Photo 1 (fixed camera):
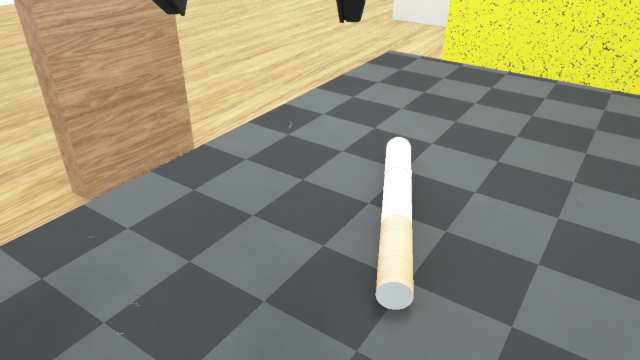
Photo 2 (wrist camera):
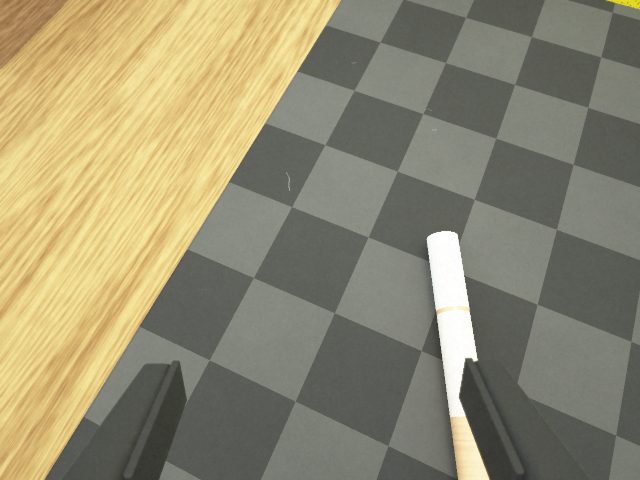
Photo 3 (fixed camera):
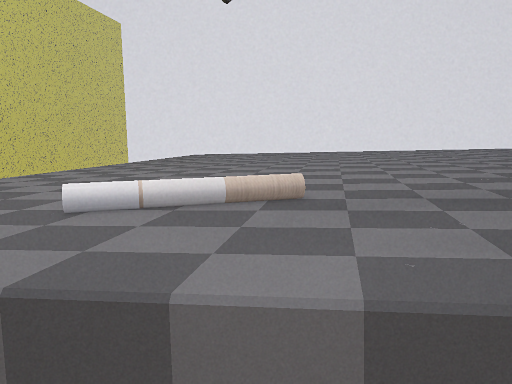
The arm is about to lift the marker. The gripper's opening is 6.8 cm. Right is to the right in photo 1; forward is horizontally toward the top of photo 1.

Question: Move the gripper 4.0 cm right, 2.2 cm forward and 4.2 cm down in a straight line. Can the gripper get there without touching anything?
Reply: Yes
